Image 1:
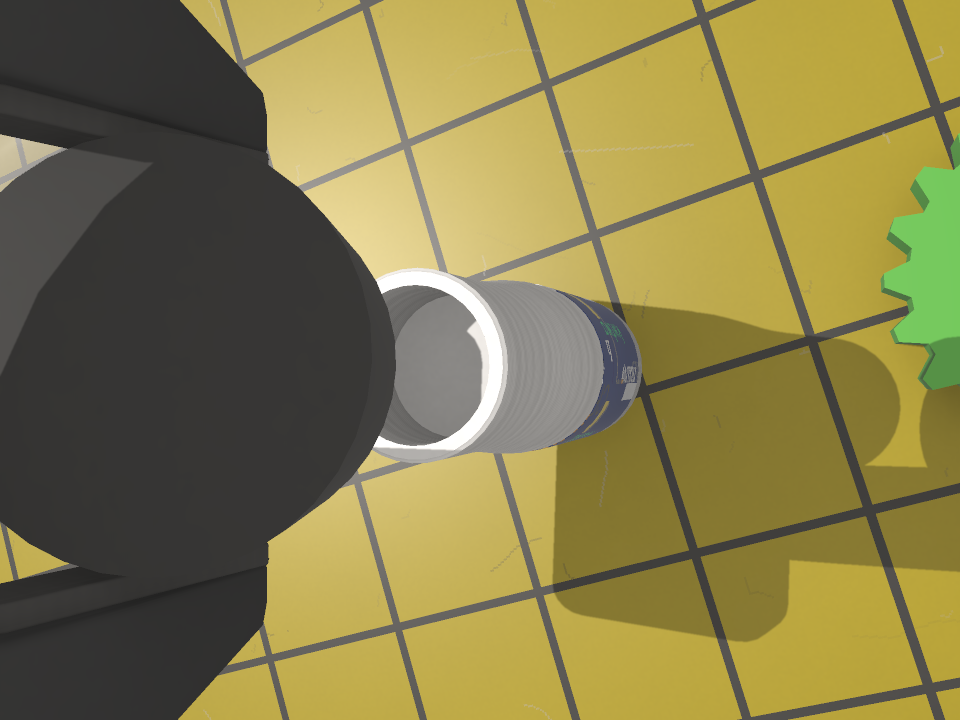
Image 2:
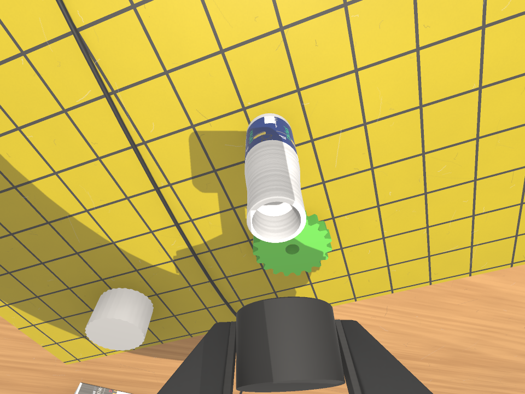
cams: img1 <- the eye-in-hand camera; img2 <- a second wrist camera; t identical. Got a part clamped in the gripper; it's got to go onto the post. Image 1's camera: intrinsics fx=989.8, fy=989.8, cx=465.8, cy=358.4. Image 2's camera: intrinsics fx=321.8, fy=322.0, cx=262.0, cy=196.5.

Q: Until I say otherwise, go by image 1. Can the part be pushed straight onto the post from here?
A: No. Swing the part's back end 19.2 degrees away from the camera, pivoting on its leading end. Then push it straight on.
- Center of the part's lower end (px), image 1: (225, 362)
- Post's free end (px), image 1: (413, 365)
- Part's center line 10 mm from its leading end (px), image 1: (183, 357)
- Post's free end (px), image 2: (276, 221)
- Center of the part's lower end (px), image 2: (284, 312)
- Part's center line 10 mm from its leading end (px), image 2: (287, 355)
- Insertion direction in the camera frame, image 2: [-0.02, -0.58, 0.82]
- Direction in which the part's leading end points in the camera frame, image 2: [-0.05, -0.81, 0.58]
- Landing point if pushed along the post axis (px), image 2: (276, 222)
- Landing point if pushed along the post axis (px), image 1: (417, 365)
